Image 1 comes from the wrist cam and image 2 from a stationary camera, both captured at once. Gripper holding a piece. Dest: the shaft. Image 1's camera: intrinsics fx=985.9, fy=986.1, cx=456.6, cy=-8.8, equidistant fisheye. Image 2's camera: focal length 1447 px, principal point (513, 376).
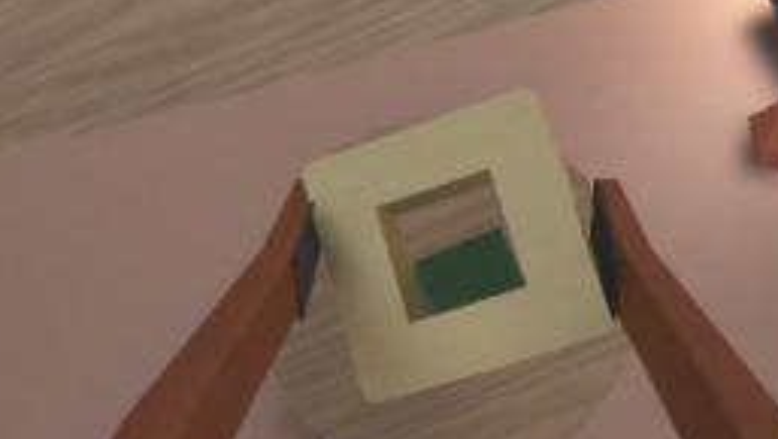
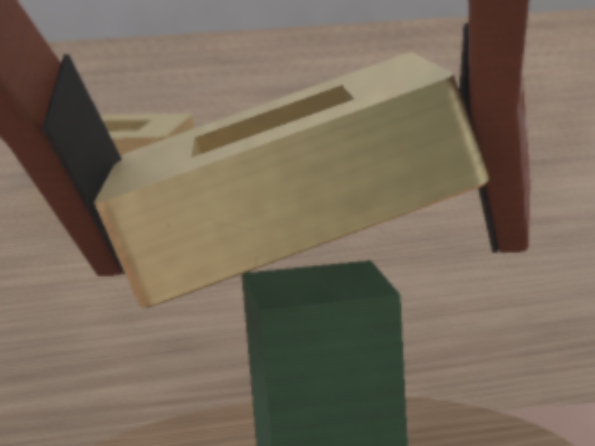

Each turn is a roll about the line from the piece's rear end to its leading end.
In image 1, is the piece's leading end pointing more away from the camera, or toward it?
away

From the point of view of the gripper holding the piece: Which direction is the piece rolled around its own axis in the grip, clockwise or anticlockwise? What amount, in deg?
anticlockwise, 17°

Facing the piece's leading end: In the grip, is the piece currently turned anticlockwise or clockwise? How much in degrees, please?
clockwise, 17°
